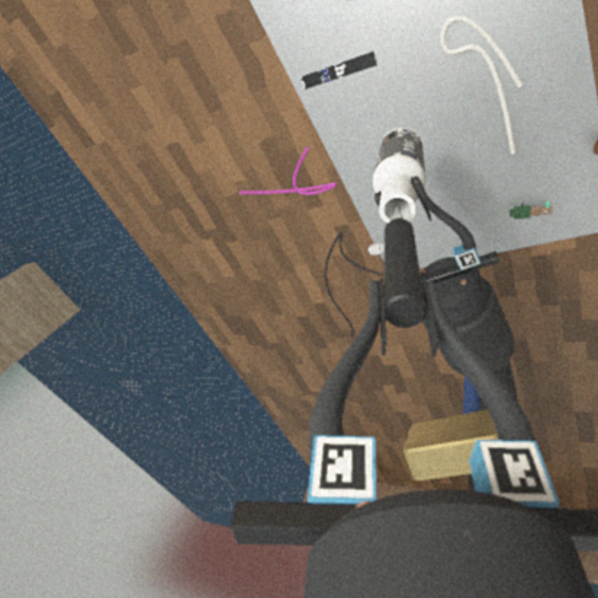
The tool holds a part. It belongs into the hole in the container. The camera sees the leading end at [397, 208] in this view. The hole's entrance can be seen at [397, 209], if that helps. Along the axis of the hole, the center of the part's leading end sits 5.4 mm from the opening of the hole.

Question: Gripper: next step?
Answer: Tilt the part's back end 3.2° left and 3.1° farther from the camera, pivoting on its leading end. Shift the part 4 mm farther from the camera. Then push it straight in.
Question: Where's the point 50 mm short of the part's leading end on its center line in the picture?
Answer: [399, 244]
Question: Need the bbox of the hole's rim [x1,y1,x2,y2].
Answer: [383, 197, 411, 221]
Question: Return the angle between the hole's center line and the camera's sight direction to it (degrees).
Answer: 26.0°
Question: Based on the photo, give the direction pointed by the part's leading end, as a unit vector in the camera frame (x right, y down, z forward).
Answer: [0.05, -0.49, 0.87]
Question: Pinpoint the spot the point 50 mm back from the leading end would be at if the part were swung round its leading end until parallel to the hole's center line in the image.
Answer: [394, 248]
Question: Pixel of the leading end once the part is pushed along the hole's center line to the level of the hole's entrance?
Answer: [397, 204]
